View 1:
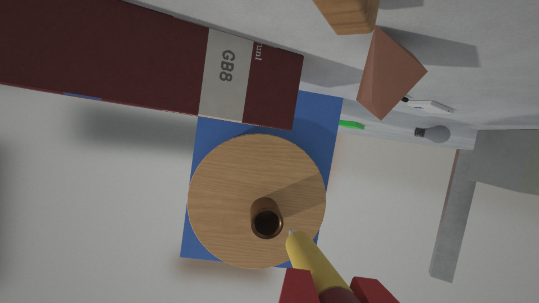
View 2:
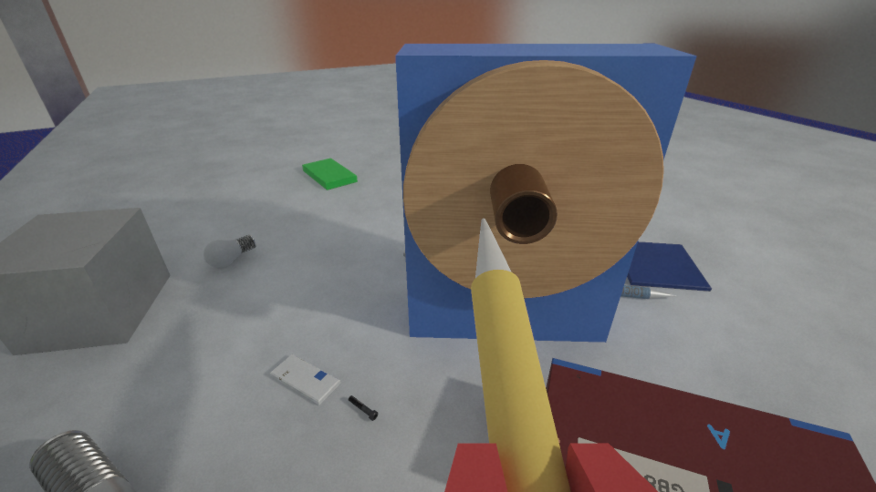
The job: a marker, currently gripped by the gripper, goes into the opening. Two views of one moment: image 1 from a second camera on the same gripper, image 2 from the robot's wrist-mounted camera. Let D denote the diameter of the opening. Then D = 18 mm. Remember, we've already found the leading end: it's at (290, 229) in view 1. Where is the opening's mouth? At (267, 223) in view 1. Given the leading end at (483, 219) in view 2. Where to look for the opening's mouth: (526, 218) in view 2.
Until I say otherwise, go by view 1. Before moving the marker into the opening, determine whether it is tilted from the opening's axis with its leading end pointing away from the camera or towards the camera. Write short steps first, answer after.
Leading end at (290, 229)
50 mm back along its center line: (304, 254)
If it were straight, that would be at (307, 270)
The difference has a component of 15.0 px towards the camera
At about 1.85 px/mm, that's 15.0 / 1.85 = 8.1 mm
Its back end leans asin(8.1 / 50) = 9° that way, so its leading end points away from the camera
Answer: away
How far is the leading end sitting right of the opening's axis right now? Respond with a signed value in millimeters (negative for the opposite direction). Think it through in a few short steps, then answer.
Leading end at (290, 229), opening at (267, 223)
Gap along the axis ≈ 3.2 mm
Pushed straight in, it lands at (289, 227)
Its miss has a component of 20.2 px right
Scale that way ≈ 1.41 px/mm
Offset = 20.2 / 1.41 = 14.3 mm
Answer: 14.3
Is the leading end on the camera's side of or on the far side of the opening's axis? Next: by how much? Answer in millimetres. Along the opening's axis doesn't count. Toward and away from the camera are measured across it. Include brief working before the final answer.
View 1: leading end at (290, 229), opening at (267, 223)
View 2: leading end at (483, 219), opening at (526, 218)
Let g be the gap along the axis, d the offset away from view 1's camera, and s the offset to the right in view 1
s ≈ 14.4 mm
In view 1 it looks 7.4 mm out along the axis: 0.38 g + 0.92 d - 0.09 s = 7.4
In view 2 it looks -4.3 mm out along the axis: 0.51 g - 0.86 d + 0.08 s = -4.3
Solving: g = 3.1 mm, d = 8.2 mm
Answer: far side, 8.2 mm
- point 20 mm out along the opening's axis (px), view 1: (269, 236)
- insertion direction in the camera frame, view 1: [-0.08, -0.11, 0.99]
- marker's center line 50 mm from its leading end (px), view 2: (502, 327)
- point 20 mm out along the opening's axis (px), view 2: (534, 247)
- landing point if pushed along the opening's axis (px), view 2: (482, 215)
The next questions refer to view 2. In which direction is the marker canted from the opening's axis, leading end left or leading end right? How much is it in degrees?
left, 1°
